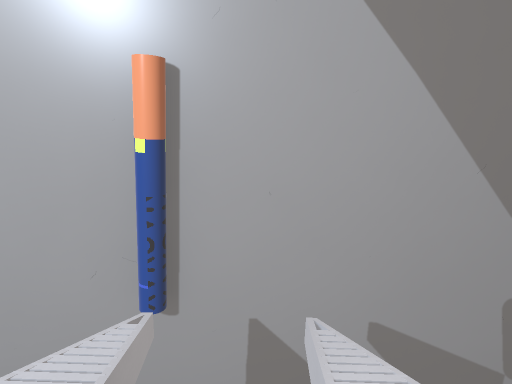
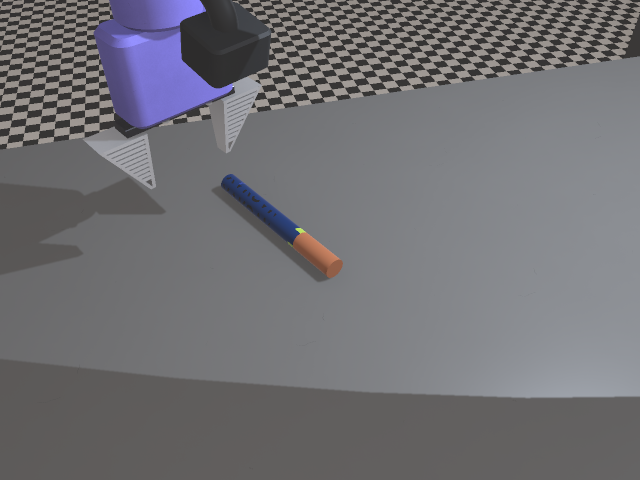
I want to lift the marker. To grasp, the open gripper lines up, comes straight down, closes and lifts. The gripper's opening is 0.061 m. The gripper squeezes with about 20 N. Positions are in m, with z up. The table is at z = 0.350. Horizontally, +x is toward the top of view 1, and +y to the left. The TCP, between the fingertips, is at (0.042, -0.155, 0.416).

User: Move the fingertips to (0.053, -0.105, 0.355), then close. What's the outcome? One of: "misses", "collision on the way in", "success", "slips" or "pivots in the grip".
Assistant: success

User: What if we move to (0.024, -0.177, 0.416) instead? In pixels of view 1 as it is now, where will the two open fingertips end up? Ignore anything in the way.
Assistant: (209, 365) and (356, 369)

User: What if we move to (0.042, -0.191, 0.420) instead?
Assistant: (242, 331) and (398, 336)

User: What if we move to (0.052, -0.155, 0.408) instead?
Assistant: (158, 292) and (303, 296)

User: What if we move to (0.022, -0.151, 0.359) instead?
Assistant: (180, 293) and (284, 296)
